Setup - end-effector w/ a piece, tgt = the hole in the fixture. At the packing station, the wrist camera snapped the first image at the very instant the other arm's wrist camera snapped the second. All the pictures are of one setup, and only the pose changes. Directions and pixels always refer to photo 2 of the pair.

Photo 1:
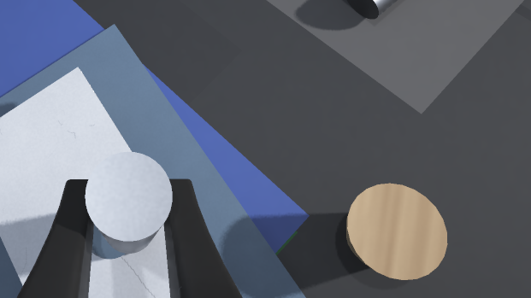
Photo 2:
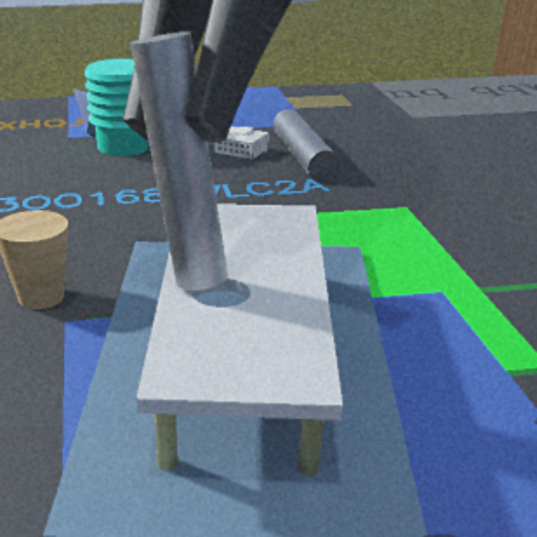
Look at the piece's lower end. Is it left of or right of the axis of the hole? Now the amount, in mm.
5.1 mm left
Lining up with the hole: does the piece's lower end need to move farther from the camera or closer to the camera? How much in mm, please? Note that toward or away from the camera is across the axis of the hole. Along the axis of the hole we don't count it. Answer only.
3.0 mm closer
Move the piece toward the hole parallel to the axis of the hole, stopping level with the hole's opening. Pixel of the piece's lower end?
(202, 286)
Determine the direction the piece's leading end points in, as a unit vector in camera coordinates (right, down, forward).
[0.16, 0.88, 0.45]

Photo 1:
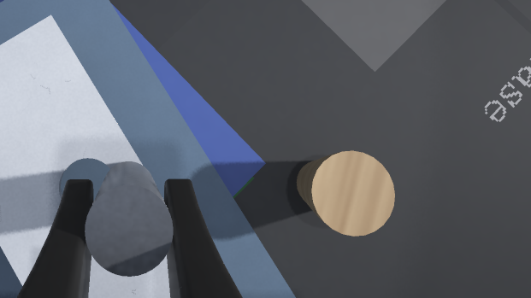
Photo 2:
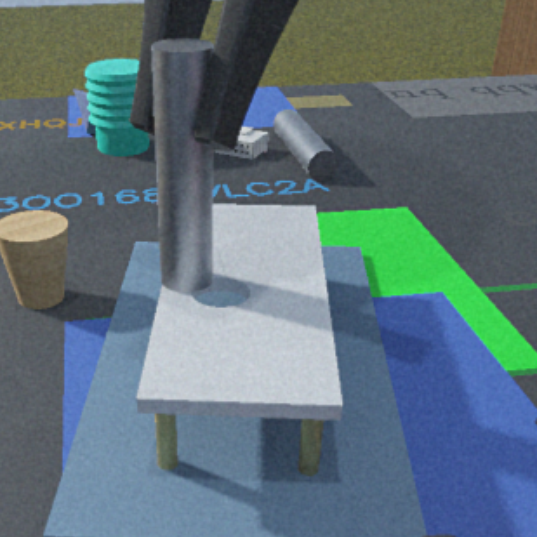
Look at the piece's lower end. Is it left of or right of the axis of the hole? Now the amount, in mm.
9.3 mm left
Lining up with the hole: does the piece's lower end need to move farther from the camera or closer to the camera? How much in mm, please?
6.7 mm closer
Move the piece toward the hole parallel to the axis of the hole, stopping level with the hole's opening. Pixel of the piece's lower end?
(186, 280)
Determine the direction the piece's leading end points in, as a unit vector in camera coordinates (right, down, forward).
[0.00, 0.83, 0.55]

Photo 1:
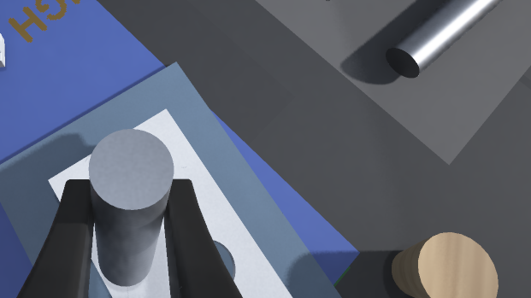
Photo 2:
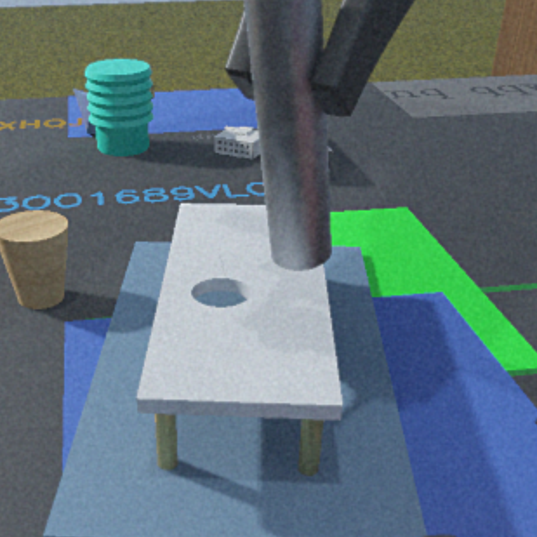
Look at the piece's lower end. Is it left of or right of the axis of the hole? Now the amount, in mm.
20.0 mm right
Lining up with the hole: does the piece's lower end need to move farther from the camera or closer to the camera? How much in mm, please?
14.9 mm farther
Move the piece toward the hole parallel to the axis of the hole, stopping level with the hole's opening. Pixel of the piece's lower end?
(296, 323)
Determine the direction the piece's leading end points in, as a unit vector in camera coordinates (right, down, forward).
[0.15, 0.72, 0.67]

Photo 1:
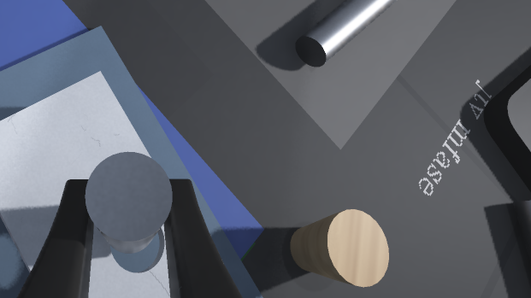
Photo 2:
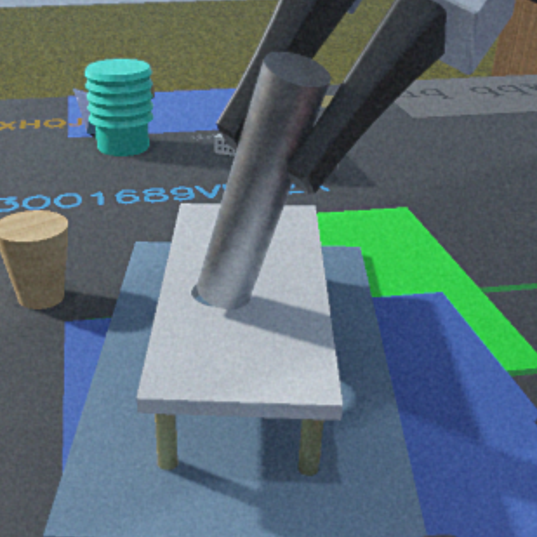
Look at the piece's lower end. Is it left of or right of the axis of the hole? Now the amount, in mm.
0.7 mm right
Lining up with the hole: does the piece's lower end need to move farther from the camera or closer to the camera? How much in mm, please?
5.4 mm farther
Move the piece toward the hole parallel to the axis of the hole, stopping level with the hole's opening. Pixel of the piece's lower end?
(223, 302)
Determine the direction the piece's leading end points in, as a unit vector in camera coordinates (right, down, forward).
[-0.23, 0.68, 0.69]
